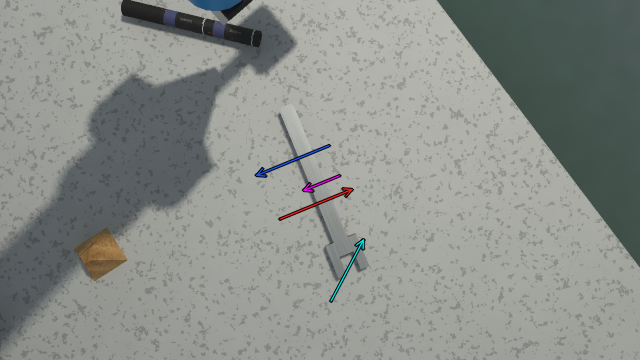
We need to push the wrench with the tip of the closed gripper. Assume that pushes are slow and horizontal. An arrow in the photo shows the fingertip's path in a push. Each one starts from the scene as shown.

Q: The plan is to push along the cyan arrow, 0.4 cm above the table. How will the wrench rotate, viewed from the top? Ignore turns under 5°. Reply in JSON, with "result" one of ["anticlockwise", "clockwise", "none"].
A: {"result": "anticlockwise"}

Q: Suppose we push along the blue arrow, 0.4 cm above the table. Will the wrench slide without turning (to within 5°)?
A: No

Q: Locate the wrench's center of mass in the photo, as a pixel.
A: [322, 196]
